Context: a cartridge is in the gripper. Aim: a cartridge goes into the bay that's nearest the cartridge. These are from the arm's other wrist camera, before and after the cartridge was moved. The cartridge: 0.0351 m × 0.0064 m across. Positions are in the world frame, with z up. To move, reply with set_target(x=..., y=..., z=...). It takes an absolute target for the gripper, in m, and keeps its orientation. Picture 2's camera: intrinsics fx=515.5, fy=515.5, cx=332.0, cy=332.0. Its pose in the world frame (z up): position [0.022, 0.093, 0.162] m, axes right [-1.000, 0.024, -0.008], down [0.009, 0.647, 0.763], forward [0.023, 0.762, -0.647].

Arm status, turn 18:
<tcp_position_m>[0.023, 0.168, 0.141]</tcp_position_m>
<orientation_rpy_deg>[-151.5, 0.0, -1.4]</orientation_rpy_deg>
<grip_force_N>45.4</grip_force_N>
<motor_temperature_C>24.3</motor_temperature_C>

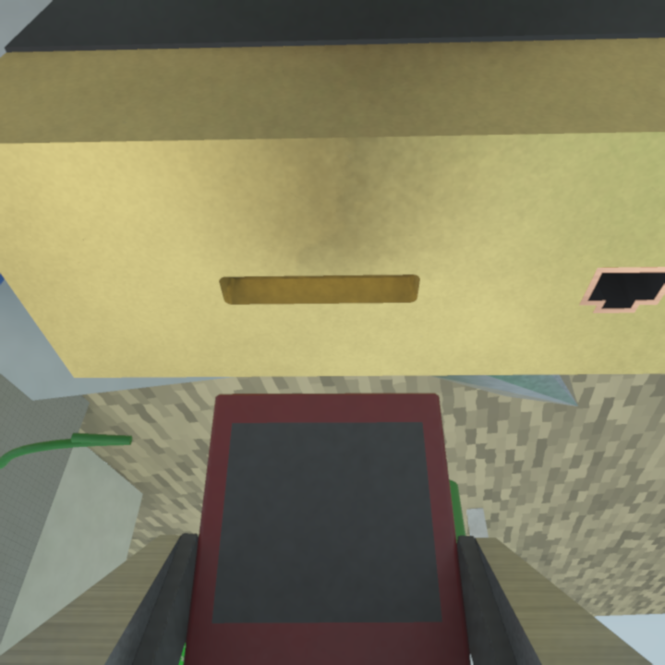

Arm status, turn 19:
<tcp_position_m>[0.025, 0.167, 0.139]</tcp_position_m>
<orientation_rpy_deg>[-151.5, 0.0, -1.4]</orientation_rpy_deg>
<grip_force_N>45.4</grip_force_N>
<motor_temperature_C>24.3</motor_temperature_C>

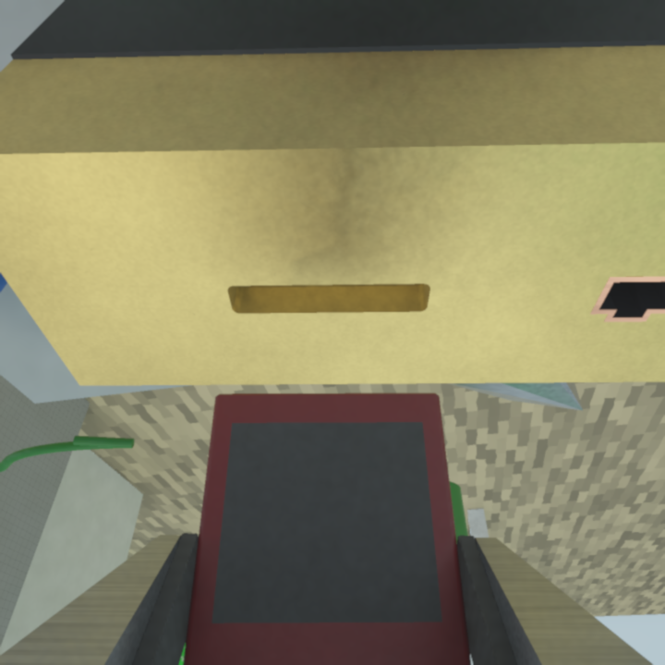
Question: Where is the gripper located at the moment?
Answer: [0.025, 0.167, 0.139]
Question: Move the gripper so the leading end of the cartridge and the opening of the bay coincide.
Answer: set_target(x=0.025, y=0.164, z=0.120)
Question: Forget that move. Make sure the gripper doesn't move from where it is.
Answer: set_target(x=0.025, y=0.167, z=0.139)
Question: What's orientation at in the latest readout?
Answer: [-151.5, 0.0, -1.4]
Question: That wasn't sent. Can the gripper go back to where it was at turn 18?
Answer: set_target(x=0.023, y=0.168, z=0.141)
